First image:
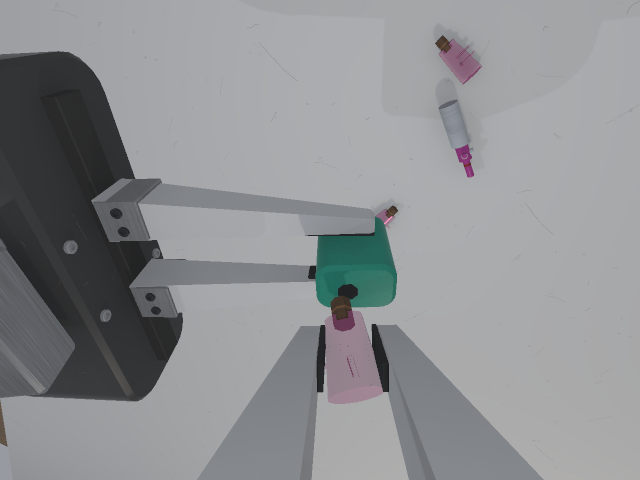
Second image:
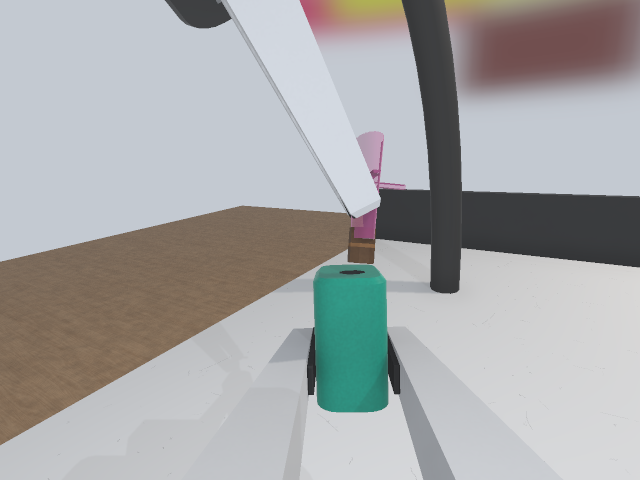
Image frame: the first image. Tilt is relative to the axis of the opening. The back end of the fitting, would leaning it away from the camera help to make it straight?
No
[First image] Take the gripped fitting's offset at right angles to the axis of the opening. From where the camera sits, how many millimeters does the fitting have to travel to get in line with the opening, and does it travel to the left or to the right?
2.8 mm, to the right
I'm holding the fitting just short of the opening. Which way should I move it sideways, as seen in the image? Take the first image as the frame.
Right.
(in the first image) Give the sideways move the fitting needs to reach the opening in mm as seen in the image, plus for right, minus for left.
+2.8 mm
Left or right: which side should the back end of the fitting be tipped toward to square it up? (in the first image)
Left
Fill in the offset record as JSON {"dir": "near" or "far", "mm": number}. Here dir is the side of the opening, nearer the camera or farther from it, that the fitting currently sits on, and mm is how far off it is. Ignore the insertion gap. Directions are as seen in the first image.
{"dir": "far", "mm": 2.2}
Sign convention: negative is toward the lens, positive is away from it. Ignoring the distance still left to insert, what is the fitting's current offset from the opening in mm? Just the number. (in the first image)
2.2
